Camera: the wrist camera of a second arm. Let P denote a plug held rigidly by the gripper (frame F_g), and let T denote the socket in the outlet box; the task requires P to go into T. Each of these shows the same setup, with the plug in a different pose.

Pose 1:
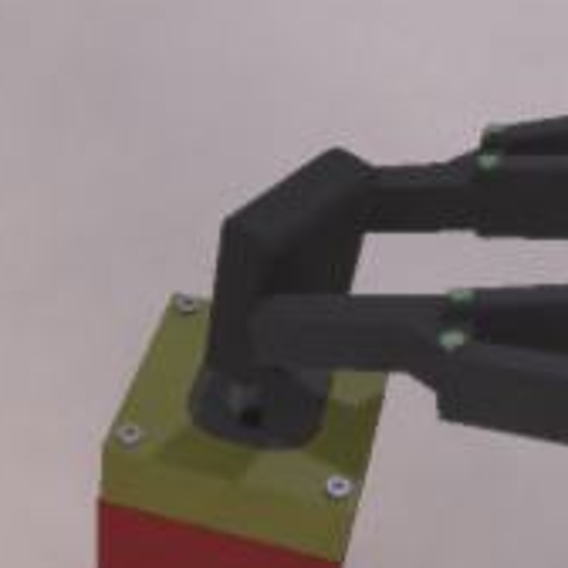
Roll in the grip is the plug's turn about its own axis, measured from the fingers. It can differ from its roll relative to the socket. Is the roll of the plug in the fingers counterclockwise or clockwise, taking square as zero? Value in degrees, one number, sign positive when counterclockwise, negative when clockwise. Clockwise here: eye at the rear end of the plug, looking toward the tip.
-24.7

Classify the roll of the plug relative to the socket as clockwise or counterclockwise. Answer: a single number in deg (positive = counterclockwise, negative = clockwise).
-24.7

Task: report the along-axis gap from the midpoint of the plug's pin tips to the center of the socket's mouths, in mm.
0 mm

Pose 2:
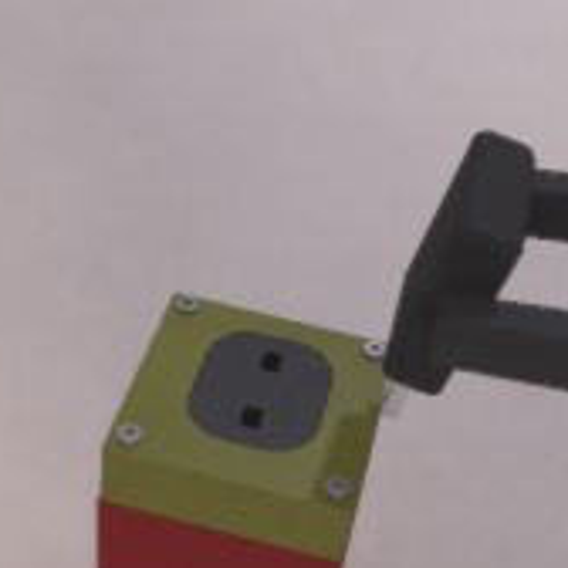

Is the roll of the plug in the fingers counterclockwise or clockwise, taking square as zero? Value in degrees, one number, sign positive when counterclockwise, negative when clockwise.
0.0

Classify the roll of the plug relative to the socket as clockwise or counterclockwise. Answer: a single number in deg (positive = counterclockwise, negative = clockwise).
0.0

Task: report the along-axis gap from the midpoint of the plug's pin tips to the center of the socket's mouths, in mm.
13 mm

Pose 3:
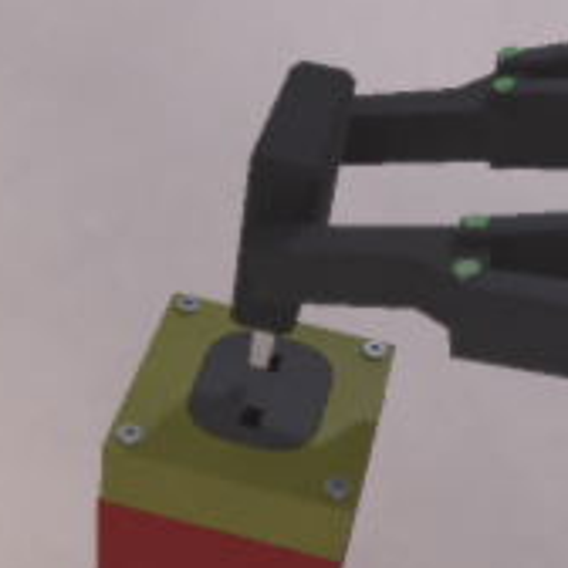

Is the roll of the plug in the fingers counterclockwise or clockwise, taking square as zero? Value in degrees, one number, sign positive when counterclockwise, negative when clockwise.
0.0

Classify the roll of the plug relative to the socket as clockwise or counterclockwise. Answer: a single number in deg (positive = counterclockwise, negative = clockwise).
0.0

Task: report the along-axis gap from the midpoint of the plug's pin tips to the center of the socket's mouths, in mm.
19 mm

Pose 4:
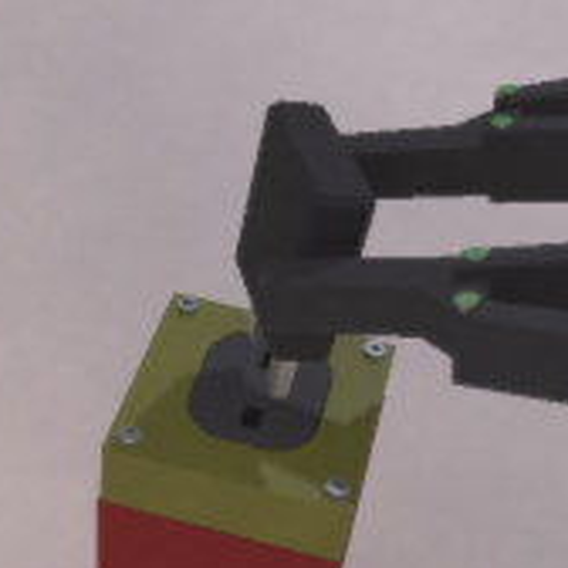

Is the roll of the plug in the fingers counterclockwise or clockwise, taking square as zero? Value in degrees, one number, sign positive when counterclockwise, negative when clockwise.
26.2

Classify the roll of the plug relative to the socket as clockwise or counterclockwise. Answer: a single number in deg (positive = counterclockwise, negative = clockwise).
26.3

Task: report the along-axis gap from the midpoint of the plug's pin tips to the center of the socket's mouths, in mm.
9 mm

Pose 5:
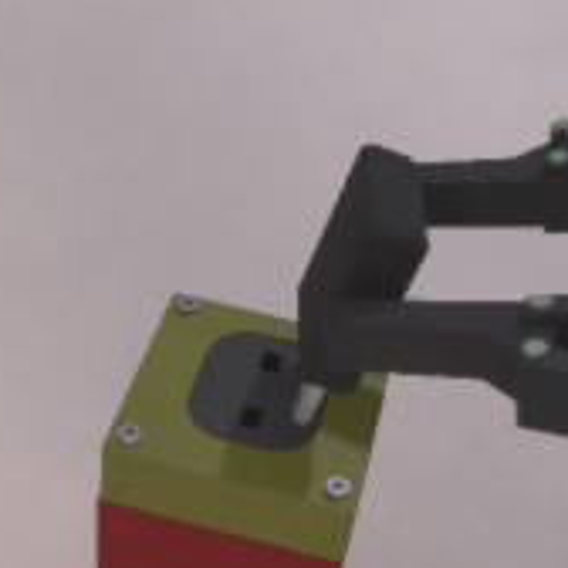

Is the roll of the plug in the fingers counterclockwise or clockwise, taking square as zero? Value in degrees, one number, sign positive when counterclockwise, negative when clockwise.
9.1

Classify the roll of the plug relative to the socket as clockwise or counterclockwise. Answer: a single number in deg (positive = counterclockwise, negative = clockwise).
10.0

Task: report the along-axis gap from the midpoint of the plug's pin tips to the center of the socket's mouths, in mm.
3 mm

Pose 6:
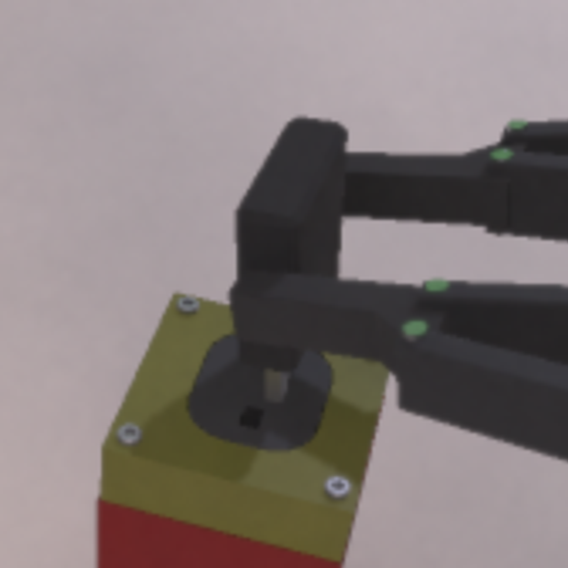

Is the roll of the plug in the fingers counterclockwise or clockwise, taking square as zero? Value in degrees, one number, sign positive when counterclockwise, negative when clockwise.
4.1

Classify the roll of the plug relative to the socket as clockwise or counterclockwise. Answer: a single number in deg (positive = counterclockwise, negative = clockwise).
-4.3

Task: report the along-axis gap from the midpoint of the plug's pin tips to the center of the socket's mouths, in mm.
3 mm

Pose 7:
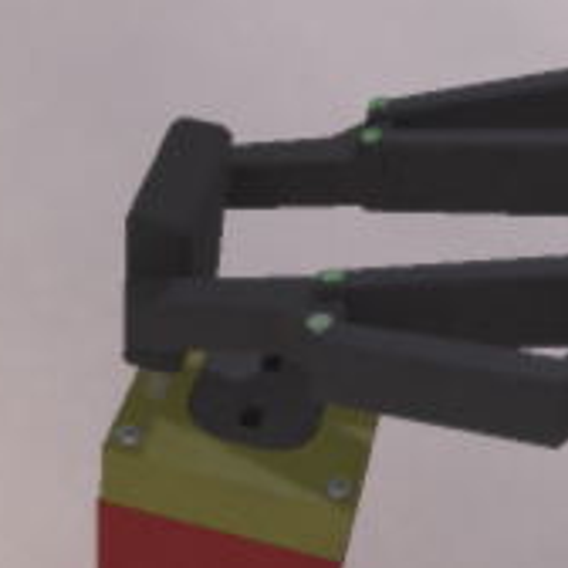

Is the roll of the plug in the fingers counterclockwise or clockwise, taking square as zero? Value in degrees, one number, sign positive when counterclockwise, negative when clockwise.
0.0

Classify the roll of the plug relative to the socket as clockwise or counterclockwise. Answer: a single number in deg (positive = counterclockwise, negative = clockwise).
1.6

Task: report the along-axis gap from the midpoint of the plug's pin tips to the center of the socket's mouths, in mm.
0 mm

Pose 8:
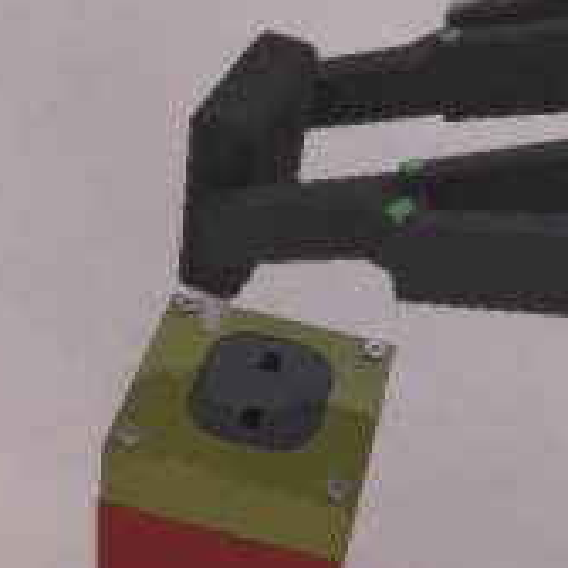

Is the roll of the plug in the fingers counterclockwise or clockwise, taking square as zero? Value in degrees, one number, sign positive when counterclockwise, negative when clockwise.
-7.2

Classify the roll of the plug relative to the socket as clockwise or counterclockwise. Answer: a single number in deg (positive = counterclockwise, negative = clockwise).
-7.2

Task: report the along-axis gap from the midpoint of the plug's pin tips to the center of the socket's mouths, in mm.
21 mm
